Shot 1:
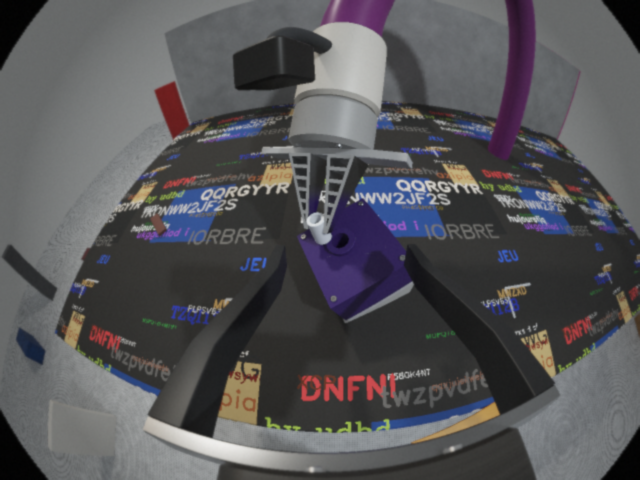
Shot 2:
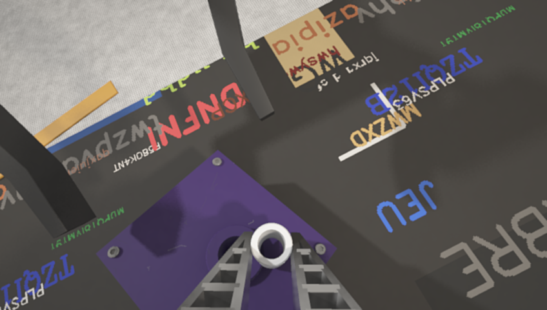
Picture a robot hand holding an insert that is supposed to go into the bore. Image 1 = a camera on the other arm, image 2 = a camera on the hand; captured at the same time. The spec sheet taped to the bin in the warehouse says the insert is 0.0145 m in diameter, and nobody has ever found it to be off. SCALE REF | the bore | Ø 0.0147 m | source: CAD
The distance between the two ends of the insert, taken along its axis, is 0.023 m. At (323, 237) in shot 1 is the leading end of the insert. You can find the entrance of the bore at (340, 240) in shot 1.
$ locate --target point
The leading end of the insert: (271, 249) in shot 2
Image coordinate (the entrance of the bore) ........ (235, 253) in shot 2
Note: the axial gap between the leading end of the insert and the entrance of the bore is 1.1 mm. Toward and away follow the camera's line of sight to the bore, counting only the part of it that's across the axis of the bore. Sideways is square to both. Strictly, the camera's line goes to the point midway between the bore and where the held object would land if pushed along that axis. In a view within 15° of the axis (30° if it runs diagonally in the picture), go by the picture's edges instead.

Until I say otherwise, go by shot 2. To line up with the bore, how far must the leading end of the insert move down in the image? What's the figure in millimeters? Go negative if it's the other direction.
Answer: 1

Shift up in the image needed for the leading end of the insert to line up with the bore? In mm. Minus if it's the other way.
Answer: -1

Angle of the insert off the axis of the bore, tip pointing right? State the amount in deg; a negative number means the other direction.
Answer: 2

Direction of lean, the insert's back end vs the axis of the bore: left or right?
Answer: Left

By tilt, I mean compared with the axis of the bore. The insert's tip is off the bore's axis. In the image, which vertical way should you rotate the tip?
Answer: Down

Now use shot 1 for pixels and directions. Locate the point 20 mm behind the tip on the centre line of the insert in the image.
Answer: (316, 221)

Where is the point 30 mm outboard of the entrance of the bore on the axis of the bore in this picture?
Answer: (328, 219)

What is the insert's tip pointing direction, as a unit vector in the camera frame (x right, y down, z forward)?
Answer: [0.25, 0.60, 0.76]

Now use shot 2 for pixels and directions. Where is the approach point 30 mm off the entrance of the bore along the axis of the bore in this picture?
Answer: (227, 234)

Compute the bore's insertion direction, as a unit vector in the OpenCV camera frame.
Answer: [-0.04, 0.52, 0.86]

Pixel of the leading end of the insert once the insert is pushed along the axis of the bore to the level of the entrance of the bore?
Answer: (271, 250)

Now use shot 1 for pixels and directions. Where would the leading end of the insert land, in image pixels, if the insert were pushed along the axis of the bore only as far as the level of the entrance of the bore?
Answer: (323, 238)

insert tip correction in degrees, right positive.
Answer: 6
